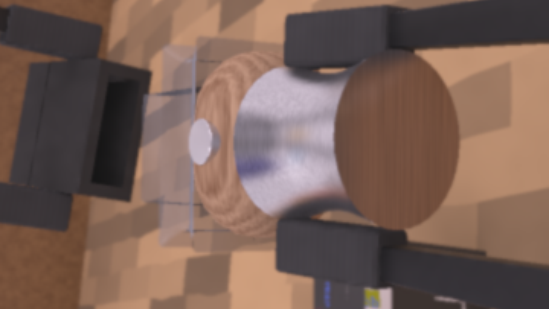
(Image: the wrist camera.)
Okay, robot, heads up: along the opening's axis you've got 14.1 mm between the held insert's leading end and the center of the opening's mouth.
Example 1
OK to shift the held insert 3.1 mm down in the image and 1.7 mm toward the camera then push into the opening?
Not yet. That move goes the wrong way. Swing the held insert's tail end 3.1° down in the image and 4.9° away from the camera, pivoting on its tip. Turn it 7.8° clockwise, as seen from its tail end. Move the held insert 3.1 mm up in the image and 1.7 mm toward the camera. Then slide it straight in.

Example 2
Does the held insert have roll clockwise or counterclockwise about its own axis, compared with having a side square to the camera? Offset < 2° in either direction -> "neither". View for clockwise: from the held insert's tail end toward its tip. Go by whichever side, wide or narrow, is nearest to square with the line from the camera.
clockwise

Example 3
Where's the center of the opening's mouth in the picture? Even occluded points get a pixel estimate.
(115,131)

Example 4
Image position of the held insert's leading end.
(154,148)

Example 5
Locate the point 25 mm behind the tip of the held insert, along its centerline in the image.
(213,146)

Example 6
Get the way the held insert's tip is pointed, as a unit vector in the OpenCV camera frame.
[-0.50, 0.05, 0.87]

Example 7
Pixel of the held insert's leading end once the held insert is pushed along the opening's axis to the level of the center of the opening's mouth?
(121,145)
